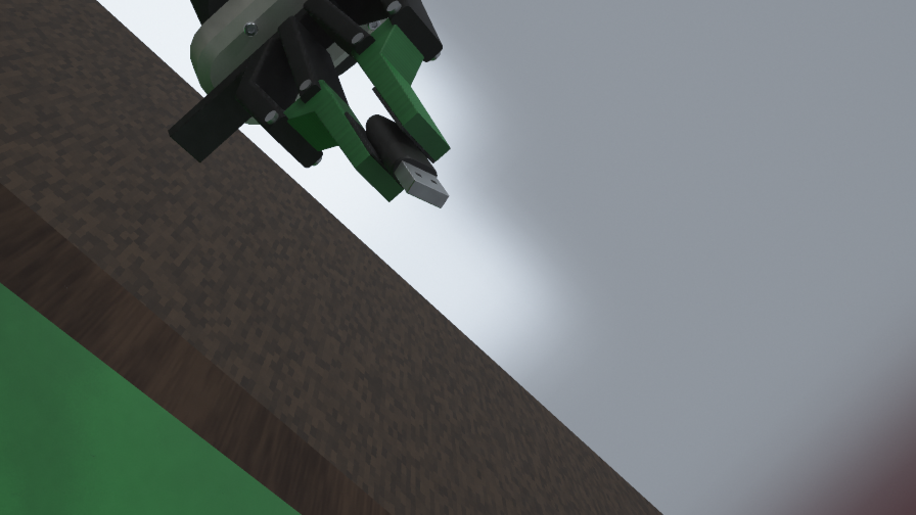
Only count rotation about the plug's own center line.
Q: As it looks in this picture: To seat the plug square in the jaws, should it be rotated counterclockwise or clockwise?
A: Clockwise
